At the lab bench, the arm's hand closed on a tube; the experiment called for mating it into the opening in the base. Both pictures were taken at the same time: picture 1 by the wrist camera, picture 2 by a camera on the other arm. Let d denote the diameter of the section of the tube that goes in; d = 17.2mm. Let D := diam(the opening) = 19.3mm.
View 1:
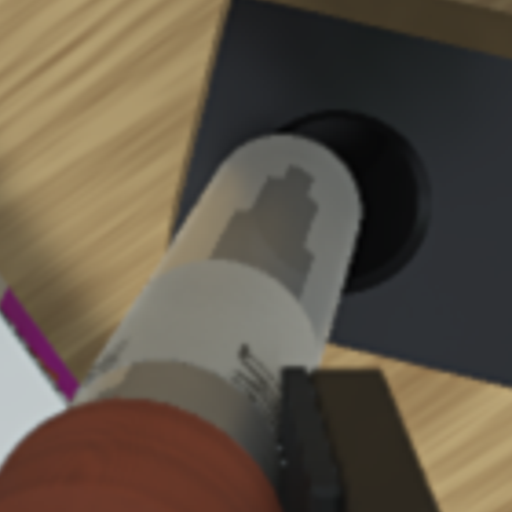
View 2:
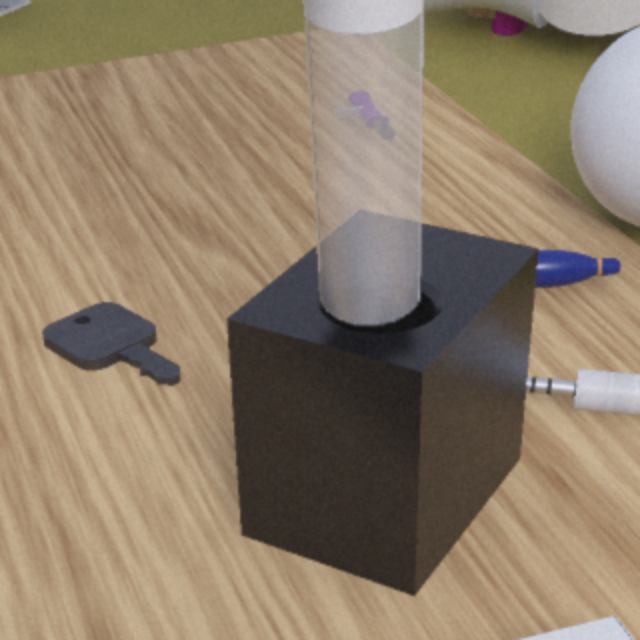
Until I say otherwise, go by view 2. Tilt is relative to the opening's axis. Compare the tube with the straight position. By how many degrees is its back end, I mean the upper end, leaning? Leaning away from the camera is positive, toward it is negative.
-7°

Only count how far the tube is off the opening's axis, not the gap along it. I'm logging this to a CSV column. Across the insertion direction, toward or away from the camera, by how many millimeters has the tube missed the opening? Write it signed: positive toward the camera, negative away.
5.7

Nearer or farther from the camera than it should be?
nearer

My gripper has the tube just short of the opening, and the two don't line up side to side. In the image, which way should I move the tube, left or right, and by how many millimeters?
Right, 1.9 mm

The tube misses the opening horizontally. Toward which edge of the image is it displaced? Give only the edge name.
left

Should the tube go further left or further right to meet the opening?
right
